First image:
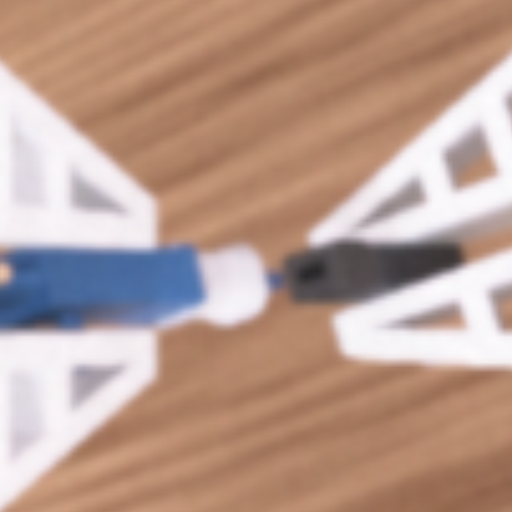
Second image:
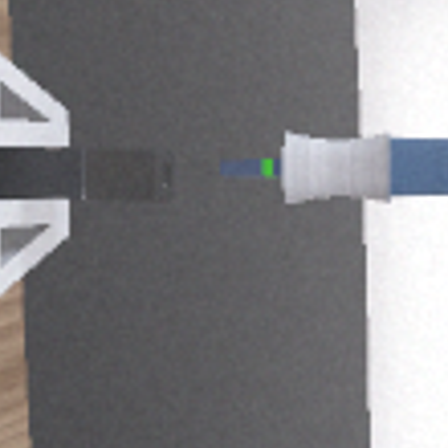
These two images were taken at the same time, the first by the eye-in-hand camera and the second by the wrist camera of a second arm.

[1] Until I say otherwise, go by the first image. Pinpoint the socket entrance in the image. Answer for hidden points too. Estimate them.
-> [311, 271]

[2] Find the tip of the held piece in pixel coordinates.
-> [271, 284]

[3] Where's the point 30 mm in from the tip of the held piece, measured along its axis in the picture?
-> [84, 287]

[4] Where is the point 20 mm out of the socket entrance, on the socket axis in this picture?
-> [201, 269]

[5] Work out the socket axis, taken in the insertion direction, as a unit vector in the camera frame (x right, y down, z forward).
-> [0.58, 0.03, 0.81]

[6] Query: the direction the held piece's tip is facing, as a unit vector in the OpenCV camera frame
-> [0.59, 0.01, 0.81]

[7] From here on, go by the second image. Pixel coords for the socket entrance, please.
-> [168, 175]

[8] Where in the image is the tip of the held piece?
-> [222, 168]

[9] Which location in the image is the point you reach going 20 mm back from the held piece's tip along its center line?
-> [412, 168]

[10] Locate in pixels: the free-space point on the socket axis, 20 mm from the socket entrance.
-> [358, 177]

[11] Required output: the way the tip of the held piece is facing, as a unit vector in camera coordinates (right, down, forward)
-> [-0.97, 0.00, 0.25]

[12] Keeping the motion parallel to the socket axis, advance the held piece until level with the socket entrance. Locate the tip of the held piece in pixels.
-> [171, 168]

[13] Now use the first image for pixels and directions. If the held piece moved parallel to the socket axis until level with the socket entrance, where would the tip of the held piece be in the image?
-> [299, 284]

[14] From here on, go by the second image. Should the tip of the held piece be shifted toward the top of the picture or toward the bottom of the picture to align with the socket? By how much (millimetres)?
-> down, 0.8 mm

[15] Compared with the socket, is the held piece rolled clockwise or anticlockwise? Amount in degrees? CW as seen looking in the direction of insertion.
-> Can't tell exactly from this view: somewhere between 27 degrees clockwise and 14 degrees anticlockwise. A closer look or another angle would help.

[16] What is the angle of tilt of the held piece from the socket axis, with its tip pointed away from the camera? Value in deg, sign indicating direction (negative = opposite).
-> -1

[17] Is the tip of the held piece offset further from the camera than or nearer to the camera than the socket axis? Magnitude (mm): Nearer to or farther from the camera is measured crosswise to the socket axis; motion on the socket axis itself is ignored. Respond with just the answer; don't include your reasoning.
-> further, 1.9 mm

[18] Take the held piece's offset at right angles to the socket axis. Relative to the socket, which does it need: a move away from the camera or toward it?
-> toward

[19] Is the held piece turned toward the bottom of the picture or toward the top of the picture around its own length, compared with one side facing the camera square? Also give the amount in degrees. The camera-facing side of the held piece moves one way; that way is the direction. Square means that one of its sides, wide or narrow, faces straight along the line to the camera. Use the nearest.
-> Unclear from this view: somewhere between 43 degrees up and 13 degrees down. A closer look or another angle would help.

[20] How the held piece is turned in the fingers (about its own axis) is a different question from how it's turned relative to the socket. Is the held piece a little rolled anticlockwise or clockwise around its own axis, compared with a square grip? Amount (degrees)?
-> Unclear from this view: probably between 7 degrees clockwise and 34 degrees anticlockwise. I'd look again from closer, or from another side.
